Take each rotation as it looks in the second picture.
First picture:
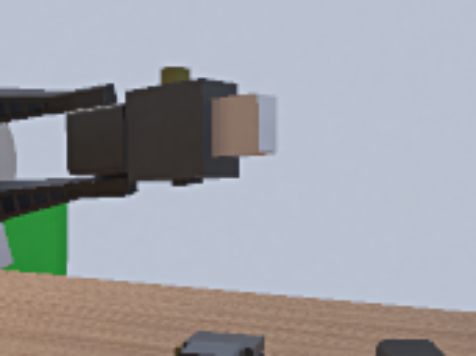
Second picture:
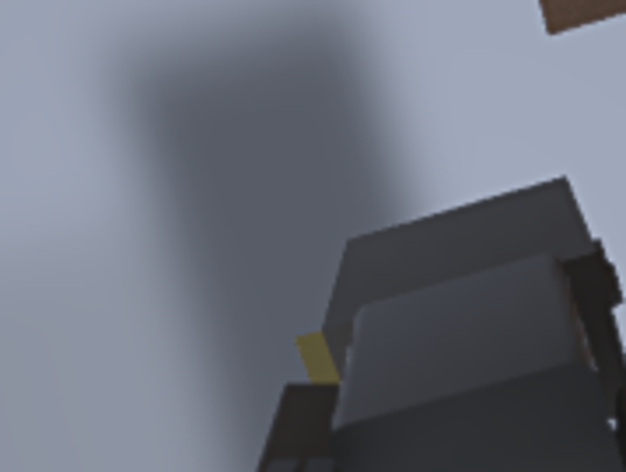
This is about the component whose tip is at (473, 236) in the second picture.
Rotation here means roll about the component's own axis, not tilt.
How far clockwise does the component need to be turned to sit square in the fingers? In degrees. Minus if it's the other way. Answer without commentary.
18
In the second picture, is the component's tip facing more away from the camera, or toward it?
away
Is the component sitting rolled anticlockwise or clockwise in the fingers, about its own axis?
anticlockwise
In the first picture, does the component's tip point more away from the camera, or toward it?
toward
